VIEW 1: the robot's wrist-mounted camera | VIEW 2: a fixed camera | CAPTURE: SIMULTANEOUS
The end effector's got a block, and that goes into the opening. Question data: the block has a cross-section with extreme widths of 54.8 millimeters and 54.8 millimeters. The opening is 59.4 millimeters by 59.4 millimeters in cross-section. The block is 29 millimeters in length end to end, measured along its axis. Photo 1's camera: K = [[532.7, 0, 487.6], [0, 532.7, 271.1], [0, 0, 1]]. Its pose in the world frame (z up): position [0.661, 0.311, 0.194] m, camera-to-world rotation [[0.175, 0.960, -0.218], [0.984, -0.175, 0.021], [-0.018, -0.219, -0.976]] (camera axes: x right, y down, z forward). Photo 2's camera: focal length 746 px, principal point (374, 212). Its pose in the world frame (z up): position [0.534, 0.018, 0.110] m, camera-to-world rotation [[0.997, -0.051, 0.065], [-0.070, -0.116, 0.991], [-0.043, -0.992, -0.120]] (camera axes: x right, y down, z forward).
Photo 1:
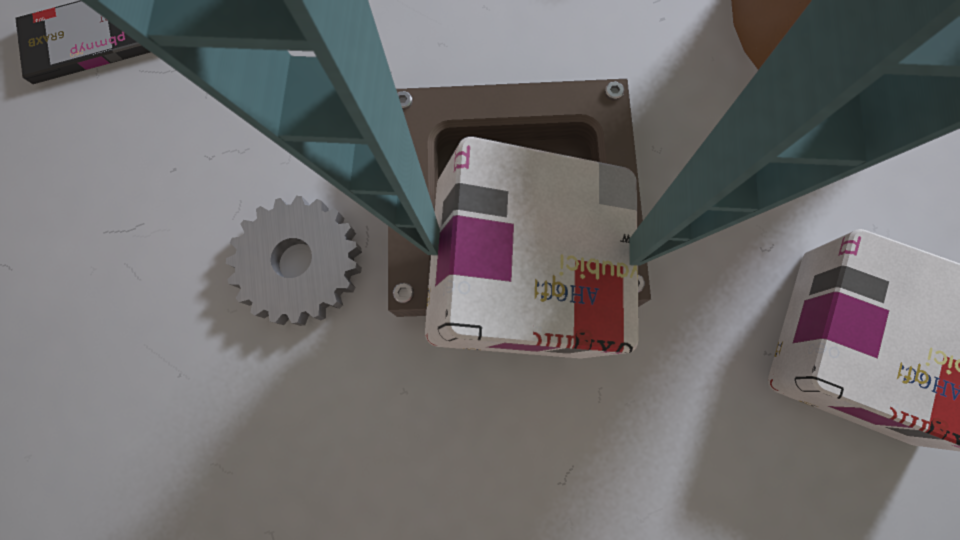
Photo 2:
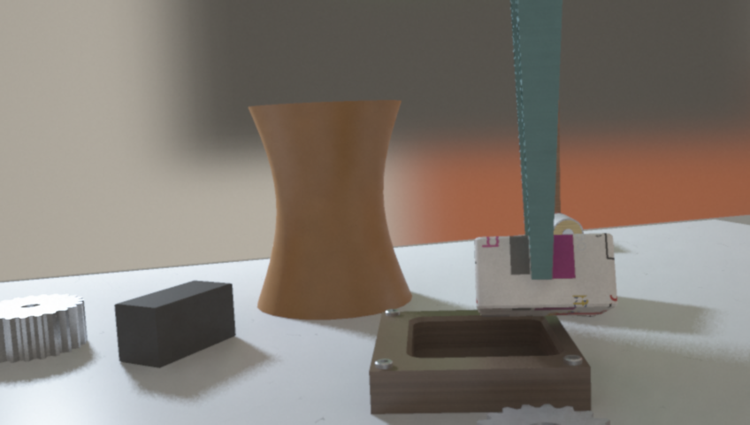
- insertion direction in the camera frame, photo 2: [0.04, 0.99, 0.12]
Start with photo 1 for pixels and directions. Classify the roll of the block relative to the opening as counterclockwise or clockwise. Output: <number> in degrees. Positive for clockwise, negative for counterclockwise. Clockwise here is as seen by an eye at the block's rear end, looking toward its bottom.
5
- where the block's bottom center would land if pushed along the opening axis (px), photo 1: (513, 273)
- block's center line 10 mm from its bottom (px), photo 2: (541, 288)
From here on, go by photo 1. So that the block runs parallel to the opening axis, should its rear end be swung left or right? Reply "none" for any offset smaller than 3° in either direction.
left
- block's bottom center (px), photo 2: (543, 312)
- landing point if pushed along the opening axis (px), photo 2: (543, 334)
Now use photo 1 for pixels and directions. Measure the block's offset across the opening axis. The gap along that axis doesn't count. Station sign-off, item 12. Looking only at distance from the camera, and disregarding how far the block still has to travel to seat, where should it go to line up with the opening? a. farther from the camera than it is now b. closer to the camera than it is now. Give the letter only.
a
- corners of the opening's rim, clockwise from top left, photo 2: (413, 317), (539, 314), (562, 353), (410, 357)
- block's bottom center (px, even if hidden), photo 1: (514, 267)
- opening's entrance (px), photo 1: (519, 199)
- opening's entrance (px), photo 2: (480, 334)
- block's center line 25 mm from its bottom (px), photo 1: (545, 247)
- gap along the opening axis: 10.0 mm
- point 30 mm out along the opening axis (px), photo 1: (522, 163)
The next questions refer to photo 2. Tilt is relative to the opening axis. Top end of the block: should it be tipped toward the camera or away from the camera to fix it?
toward
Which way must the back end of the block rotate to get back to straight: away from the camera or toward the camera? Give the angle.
Toward the camera, 19°
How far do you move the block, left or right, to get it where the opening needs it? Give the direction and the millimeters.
26.7 mm left
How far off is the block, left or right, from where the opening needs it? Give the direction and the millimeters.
26.7 mm right
